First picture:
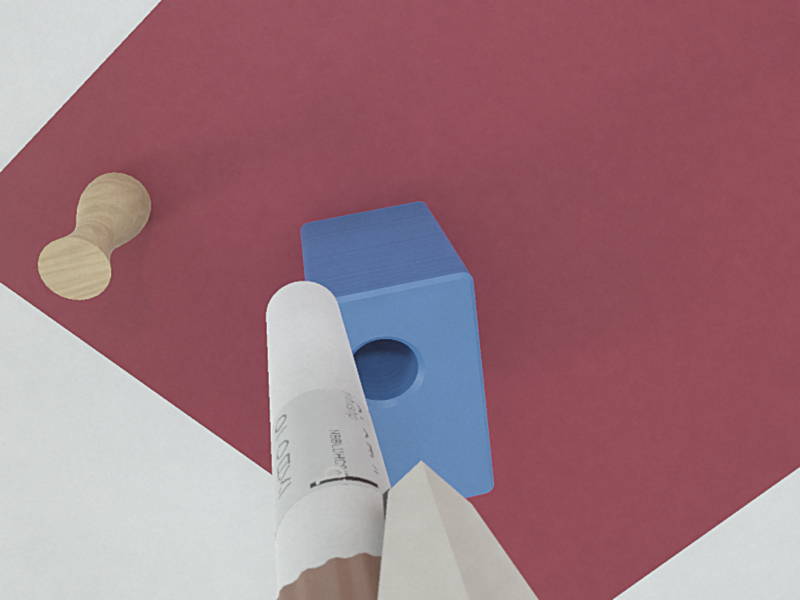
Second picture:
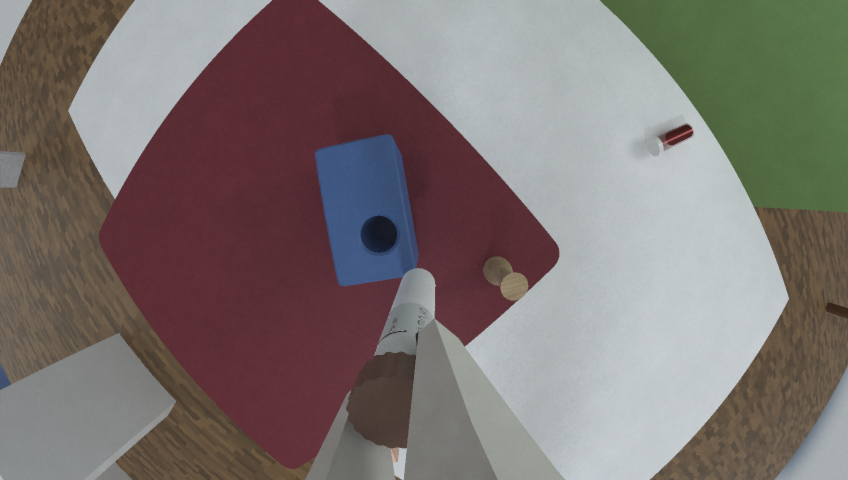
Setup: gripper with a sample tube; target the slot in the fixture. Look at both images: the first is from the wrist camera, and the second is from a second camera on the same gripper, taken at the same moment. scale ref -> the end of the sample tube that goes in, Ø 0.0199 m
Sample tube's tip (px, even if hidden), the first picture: [303, 313]
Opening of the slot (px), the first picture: [383, 373]
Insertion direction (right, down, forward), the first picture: [-0.16, -0.44, 0.89]
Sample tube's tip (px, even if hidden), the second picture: [418, 284]
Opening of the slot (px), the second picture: [378, 234]
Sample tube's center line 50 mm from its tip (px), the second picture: [412, 316]
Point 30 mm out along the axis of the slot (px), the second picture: [370, 239]
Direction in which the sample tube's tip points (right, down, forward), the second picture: [0.04, -0.16, 0.99]
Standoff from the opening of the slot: 11.0 mm
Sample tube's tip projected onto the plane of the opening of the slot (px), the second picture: [418, 280]
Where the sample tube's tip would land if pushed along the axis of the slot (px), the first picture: [301, 296]

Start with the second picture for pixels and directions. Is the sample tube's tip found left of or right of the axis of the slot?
Right

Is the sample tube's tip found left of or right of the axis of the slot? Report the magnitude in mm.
Right, 24.7 mm

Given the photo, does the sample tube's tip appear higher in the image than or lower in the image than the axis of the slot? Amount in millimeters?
Lower, 28.2 mm

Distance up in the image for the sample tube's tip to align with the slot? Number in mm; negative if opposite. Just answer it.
28.2

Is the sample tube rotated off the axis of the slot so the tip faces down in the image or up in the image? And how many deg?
Up, 3.5°

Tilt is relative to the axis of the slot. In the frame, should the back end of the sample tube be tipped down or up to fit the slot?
up

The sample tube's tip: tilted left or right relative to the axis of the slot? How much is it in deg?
Right, 1.7°

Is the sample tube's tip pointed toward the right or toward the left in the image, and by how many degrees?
Toward the right, 1.7°
